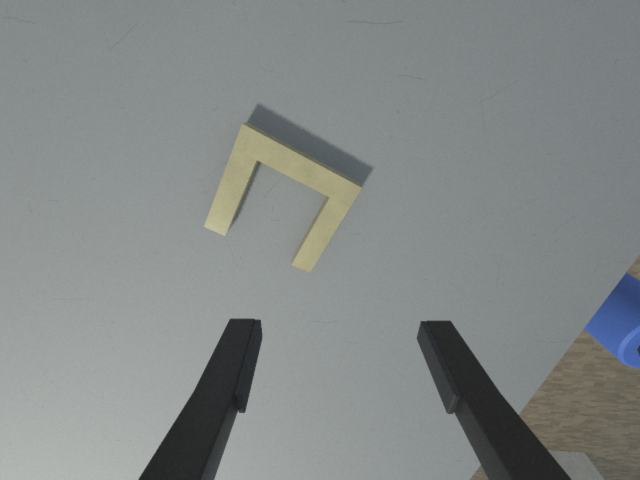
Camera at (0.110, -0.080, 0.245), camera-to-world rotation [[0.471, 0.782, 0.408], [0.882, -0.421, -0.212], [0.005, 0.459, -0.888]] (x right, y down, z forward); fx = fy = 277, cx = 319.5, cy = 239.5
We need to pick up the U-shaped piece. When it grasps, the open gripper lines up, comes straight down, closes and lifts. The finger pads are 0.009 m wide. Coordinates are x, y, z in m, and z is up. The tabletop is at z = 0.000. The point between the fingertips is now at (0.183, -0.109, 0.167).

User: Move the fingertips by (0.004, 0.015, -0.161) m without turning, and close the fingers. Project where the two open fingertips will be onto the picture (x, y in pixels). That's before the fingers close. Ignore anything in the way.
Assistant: (311, 190) and (377, 191)

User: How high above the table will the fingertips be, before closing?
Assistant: 0.006 m

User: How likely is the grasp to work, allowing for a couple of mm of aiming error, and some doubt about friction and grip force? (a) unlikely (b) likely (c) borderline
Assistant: c

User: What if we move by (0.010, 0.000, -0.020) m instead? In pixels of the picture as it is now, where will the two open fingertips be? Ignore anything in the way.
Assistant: (281, 308) and (410, 310)

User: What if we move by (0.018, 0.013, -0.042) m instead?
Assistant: (315, 281) and (426, 283)

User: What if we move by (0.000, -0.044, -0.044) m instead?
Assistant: (208, 297) and (315, 298)

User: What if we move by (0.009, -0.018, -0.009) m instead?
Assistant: (243, 340) and (379, 342)
